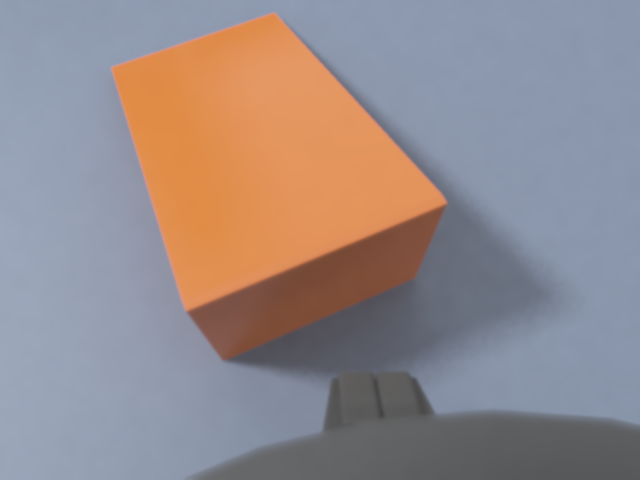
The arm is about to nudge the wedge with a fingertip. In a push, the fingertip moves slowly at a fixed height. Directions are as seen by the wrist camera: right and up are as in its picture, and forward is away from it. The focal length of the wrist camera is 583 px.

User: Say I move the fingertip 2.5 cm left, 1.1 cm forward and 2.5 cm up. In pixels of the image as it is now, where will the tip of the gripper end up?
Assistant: (250, 263)

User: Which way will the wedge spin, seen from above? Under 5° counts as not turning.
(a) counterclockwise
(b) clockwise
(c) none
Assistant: b

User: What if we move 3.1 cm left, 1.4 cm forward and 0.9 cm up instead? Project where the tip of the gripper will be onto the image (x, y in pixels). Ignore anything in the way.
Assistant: (223, 339)

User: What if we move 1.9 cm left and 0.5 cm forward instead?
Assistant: (277, 392)
